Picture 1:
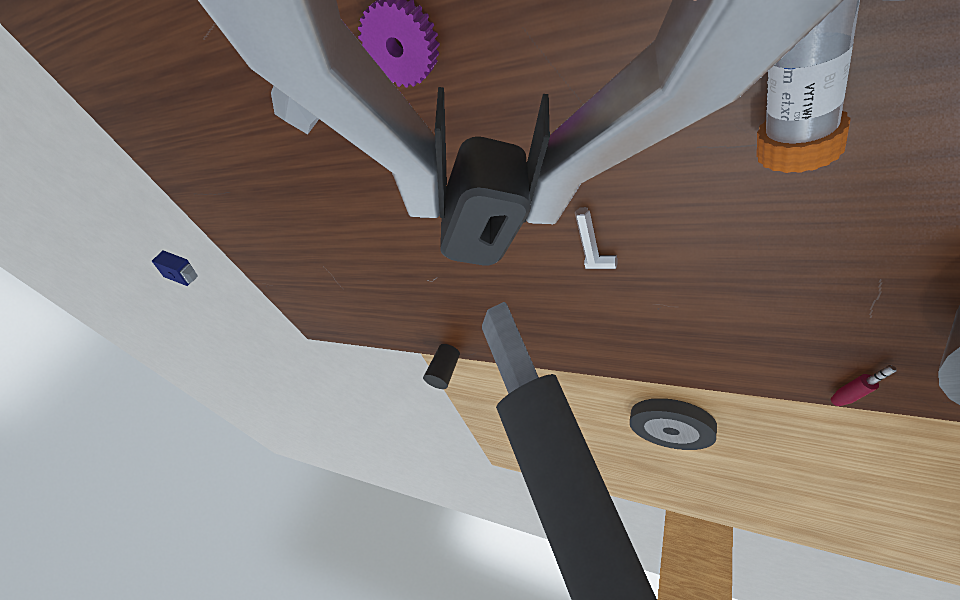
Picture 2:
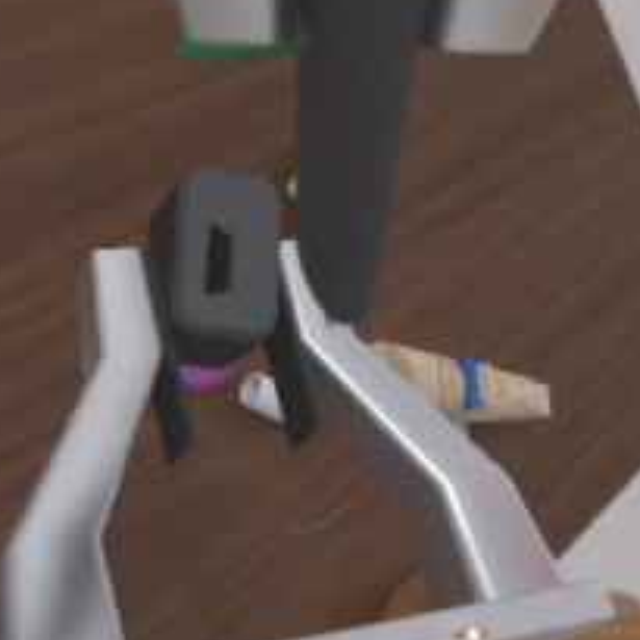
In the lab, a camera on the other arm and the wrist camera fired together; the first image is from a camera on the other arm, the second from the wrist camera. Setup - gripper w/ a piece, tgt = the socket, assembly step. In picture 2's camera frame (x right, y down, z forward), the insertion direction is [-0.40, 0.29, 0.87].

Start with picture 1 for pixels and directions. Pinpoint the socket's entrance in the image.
(492, 230)

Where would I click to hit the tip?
(492, 316)

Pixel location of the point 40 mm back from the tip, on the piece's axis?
(602, 579)

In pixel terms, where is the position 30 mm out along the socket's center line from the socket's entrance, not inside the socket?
(496, 355)

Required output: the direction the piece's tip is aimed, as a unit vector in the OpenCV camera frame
[-0.36, -0.87, 0.34]

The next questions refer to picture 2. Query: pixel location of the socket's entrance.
(219, 260)

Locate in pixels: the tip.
(332, 288)

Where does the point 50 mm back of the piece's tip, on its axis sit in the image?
(351, 79)

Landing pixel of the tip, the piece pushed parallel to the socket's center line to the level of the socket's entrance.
(250, 352)

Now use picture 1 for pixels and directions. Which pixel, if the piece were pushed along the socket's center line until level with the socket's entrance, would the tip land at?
(487, 185)

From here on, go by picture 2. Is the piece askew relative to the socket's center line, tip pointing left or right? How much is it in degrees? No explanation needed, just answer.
right, 21°

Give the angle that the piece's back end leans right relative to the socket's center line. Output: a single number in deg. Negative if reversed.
-21

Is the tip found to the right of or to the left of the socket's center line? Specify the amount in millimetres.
right, 4.8 mm

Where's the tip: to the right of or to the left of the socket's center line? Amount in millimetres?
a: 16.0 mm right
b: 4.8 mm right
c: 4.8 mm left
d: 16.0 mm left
b

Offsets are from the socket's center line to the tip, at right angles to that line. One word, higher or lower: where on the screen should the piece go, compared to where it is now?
higher

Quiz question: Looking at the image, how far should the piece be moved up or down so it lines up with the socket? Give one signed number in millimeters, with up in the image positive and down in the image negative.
+12.9 mm

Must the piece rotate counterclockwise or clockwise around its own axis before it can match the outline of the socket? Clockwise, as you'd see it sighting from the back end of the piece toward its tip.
clockwise

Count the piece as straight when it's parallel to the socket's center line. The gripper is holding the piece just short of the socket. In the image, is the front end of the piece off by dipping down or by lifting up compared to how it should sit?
down

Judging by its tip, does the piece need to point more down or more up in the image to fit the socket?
up

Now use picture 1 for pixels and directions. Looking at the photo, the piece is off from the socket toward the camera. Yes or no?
Yes

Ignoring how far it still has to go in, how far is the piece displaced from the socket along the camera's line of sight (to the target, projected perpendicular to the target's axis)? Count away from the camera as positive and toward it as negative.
-13.8 mm
